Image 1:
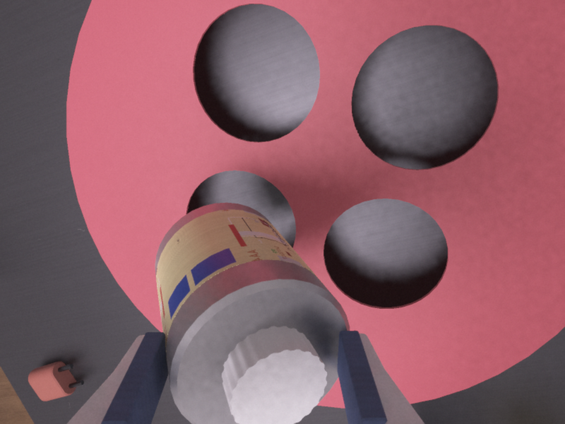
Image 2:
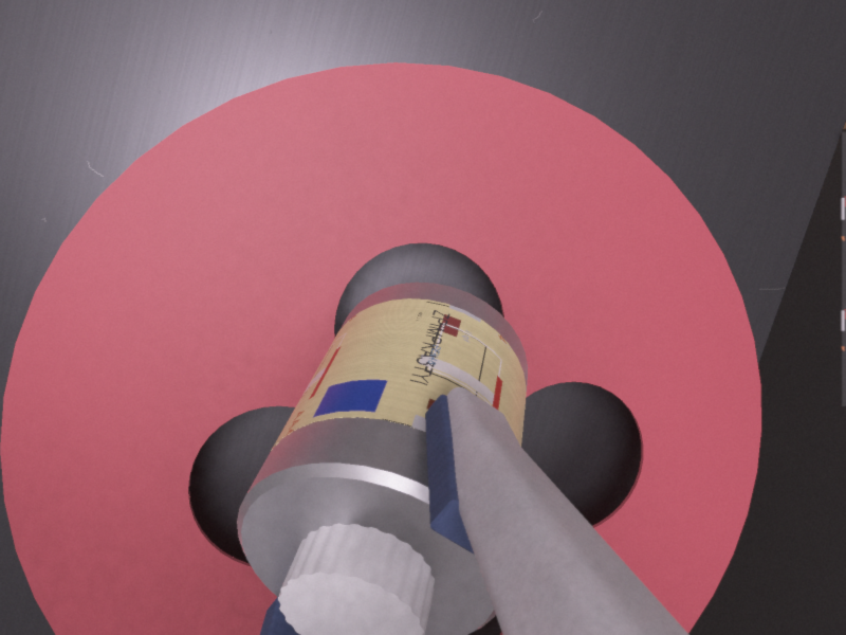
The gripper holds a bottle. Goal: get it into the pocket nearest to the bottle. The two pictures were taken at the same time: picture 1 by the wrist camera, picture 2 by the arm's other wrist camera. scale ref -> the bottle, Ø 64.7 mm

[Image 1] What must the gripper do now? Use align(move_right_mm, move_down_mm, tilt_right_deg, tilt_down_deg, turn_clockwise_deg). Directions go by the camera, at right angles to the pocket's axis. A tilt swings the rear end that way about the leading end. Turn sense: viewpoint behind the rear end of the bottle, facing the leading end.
align(-4.8, -0.4, -32, -2, 0)
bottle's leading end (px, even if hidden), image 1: (220, 260)
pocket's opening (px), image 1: (239, 226)
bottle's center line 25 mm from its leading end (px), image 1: (231, 285)
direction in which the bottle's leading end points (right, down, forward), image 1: [-0.34, -0.34, 0.88]
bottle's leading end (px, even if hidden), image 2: (431, 362)
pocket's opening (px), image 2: (421, 329)
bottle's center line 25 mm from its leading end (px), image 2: (415, 412)
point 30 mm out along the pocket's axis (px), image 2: (432, 342)
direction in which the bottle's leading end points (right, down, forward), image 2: [0.20, -0.54, 0.82]
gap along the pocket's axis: 47.0 mm
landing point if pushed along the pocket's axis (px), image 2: (413, 338)
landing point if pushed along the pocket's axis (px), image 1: (246, 227)
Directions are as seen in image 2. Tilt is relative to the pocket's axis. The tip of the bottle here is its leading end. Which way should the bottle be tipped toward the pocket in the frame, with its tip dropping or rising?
dropping
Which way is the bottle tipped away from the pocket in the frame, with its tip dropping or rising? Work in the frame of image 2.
rising
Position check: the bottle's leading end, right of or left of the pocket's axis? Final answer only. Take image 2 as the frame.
left
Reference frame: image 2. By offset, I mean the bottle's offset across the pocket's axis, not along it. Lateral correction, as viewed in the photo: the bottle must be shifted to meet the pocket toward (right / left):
Right
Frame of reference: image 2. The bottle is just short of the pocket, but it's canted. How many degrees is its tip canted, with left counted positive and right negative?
-19°
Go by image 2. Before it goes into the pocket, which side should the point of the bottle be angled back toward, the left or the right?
It should be angled back toward the left.
